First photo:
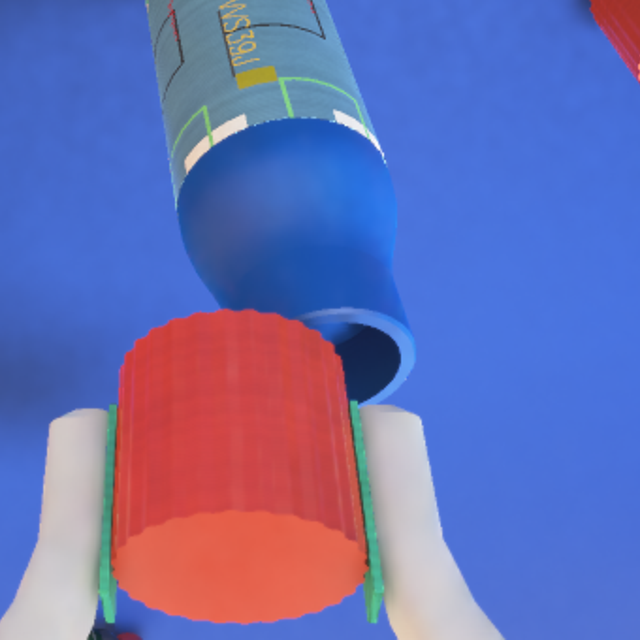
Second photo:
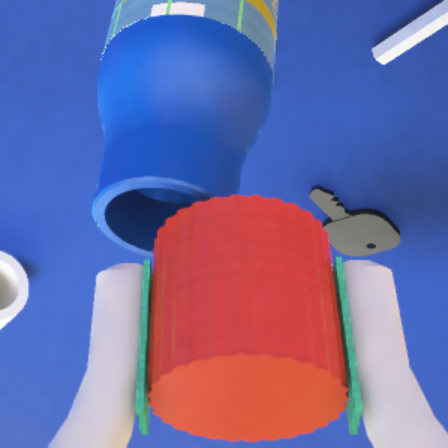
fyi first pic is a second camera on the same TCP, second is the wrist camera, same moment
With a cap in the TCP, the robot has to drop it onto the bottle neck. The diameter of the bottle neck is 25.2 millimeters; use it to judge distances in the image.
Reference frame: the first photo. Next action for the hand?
Swing the cap's back end 6° to the right, pivoting on its leading end. Shift the cap 13 mm to the right and 5 mm further from the camera. Then slide it straight on.
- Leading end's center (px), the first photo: (230, 377)
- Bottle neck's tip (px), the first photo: (326, 370)
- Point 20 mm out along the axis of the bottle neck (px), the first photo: (359, 499)
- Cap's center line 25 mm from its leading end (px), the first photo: (237, 554)
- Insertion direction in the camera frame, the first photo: [-0.07, -0.69, 0.72]
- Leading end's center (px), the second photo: (241, 247)
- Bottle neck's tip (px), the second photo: (163, 222)
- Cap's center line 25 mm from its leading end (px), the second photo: (246, 388)
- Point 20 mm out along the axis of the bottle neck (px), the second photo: (146, 330)
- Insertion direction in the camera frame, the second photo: [0.13, -0.74, 0.66]
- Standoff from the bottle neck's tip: 2 mm
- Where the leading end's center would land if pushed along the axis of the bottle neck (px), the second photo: (241, 238)
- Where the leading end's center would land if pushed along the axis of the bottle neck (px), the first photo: (228, 366)

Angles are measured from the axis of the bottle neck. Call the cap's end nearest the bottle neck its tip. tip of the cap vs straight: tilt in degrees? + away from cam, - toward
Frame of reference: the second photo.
+3°

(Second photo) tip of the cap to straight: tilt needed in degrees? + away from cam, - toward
-3°
